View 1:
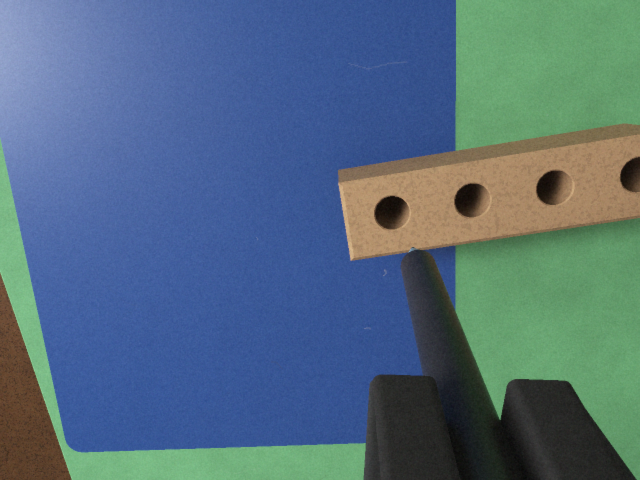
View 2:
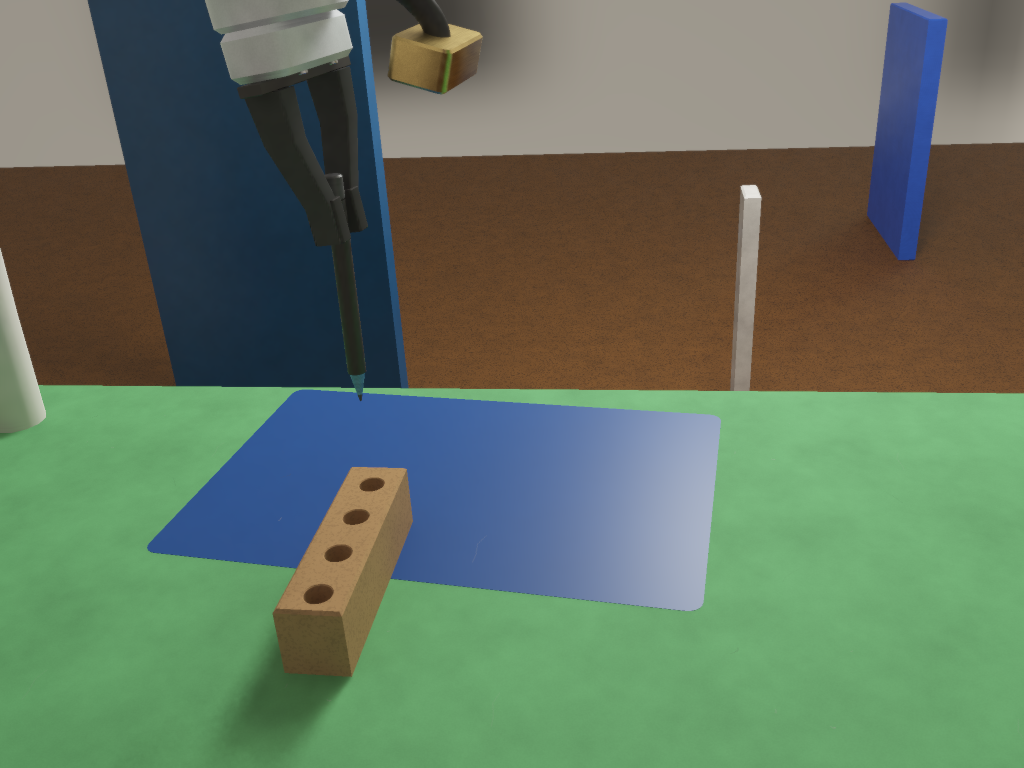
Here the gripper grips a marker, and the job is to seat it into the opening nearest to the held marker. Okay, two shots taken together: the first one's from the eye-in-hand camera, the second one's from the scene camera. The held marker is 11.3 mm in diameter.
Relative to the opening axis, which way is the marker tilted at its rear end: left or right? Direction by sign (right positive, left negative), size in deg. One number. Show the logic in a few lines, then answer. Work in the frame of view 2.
Leading end at (360, 400)
50 mm back along its center line: (351, 325)
If it were straight, that would be at (350, 327)
The difference has a component of 0.8 px right
At about 1.68 px/mm, that's 0.8 / 1.68 = 0.5 mm
Its rear end leans asin(0.5 / 50) = 1° that way, so its leading end points left
Final answer: 1
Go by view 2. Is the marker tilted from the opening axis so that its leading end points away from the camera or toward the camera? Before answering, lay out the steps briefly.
Leading end at (360, 400)
50 mm back along its center line: (351, 325)
If it were straight, that would be at (350, 327)
The difference has a component of 1.4 px away from the camera
At about 0.62 px/mm, that's 1.4 / 0.62 = 2.3 mm
Its rear end leans asin(2.3 / 50) = 3° that way, so its leading end points toward the camera
Final answer: toward
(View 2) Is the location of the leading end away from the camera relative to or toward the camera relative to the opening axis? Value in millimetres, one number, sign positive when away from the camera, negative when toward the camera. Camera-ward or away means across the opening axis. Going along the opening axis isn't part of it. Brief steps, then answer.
View 2: leading end at (360, 400), opening at (371, 484)
View 1: leading end at (412, 248), opening at (392, 213)
Let g be the gap along the axis, d the offset away from view 2's camera, and s the offset to the right in view 2
s ≈ 0.5 mm
In view 2 it looks 52.4 mm out along the axis: 0.86 g + 0.52 d = 52.4
In view 1 it looks 1.5 mm across the axis (right is positive): -1.0 d - 0.06 s = 1.5
Solving: g = 61.9 mm, d = -1.5 mm
Final answer: -1.5
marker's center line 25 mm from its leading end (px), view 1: (419, 271)
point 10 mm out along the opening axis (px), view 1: (394, 218)
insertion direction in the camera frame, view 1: [0.04, -0.26, 0.96]
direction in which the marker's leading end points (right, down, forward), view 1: [0.08, -0.27, 0.96]
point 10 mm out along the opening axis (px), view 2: (369, 471)
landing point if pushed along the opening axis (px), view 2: (372, 485)
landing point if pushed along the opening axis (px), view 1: (394, 210)
